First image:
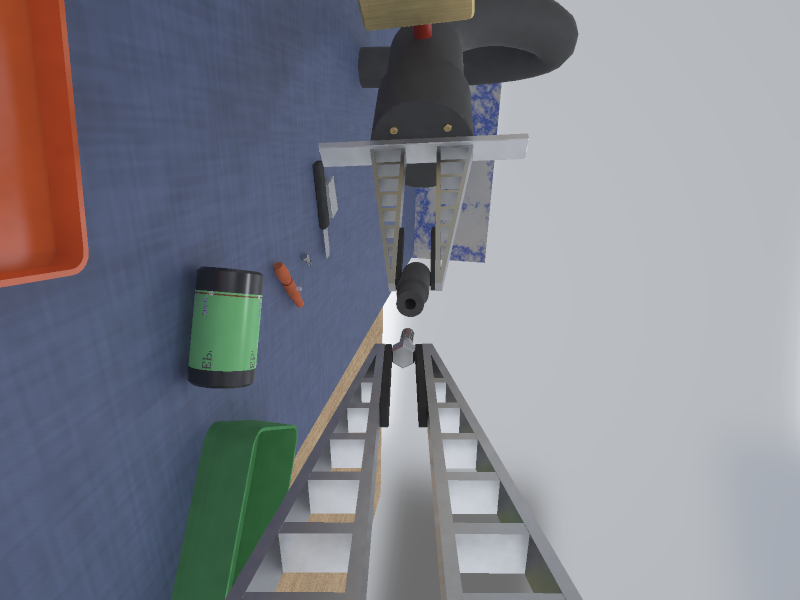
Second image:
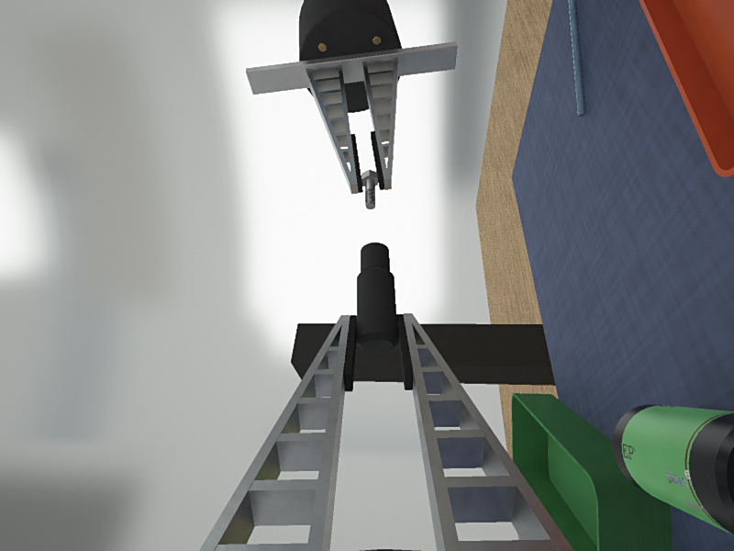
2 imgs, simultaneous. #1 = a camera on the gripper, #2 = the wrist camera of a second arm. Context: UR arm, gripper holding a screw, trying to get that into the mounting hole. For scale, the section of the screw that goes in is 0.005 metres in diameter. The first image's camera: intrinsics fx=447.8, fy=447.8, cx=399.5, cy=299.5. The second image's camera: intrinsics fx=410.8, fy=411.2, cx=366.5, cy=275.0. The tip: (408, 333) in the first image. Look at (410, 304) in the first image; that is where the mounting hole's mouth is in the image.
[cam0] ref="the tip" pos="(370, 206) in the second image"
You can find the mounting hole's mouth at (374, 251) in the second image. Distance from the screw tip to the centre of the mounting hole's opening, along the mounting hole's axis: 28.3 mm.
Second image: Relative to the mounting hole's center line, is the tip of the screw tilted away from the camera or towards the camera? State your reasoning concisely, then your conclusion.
Tip at (370, 206)
20 mm back along its center line: (369, 176)
If it were straight, that would be at (369, 177)
The difference has a component of 1.1 px towards the camera
At about 1.58 px/mm, that's 1.1 / 1.58 = 0.7 mm
Its back end leans asin(0.7 / 20) = 2° that way, so its tip points away from the camera
Answer: Away
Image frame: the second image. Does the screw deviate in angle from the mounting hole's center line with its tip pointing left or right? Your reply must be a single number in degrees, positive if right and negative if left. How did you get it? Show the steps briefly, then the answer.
Tip at (370, 206)
20 mm back along its center line: (369, 176)
If it were straight, that would be at (369, 177)
The difference has a component of 0.0 px left
At about 2.02 px/mm, that's 0.0 / 2.02 = 0.0 mm
Its back end leans asin(0.0 / 20) = 0° that way
Answer: 0
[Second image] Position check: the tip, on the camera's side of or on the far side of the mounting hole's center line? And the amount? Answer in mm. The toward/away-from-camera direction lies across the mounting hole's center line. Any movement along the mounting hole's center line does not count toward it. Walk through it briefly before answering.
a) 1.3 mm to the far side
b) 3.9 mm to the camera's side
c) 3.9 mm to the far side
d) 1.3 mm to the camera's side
The second image: tip at (370, 206), mounting hole at (374, 251)
The first image: tip at (408, 333), mounting hole at (410, 304)
Let g be the gap along the axis, d the offset away from the second image's camera, and s the offset to the right in the second image
s ≈ -1.4 mm
In the second image it looks 21.1 mm out along the axis: 0.77 g - 0.63 d = 21.1
In the first image it looks 11.1 mm out along the axis: 0.36 g + 0.9 d + 0.23 s = 11.1
Solving: g = 28.5 mm, d = 1.3 mm
Answer: a
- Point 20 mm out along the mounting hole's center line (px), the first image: (406, 321)
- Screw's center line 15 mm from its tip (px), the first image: (404, 349)
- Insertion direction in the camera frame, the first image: [0.10, -0.34, 0.93]
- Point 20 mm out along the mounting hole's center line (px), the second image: (373, 217)
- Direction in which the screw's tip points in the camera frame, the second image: [0.01, 0.83, -0.56]
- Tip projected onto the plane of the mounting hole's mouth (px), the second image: (371, 253)
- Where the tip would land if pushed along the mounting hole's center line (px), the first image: (413, 306)
